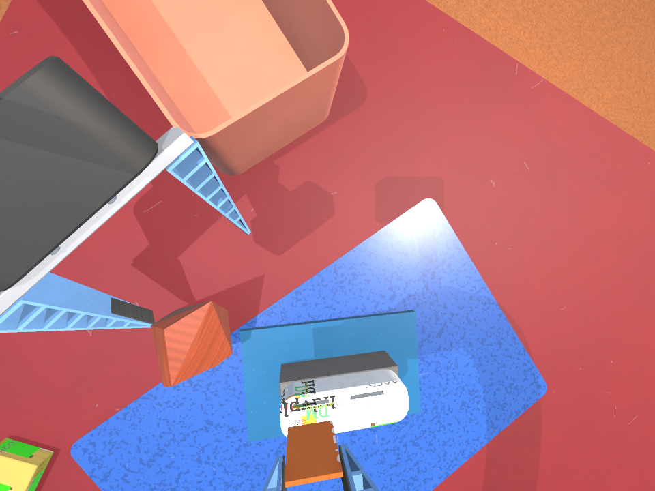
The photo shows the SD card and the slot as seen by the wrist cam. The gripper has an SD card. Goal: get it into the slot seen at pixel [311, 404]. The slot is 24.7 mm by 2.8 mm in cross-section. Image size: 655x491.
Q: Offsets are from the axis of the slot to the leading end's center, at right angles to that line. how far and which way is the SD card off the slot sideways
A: 1.8 mm left
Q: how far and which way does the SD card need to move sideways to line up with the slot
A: 1.8 mm right
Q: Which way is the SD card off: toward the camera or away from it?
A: Toward the camera, 14.0 mm.
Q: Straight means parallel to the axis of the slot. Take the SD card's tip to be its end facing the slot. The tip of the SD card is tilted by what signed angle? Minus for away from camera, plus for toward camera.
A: -3°
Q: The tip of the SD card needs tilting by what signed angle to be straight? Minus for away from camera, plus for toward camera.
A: +3°
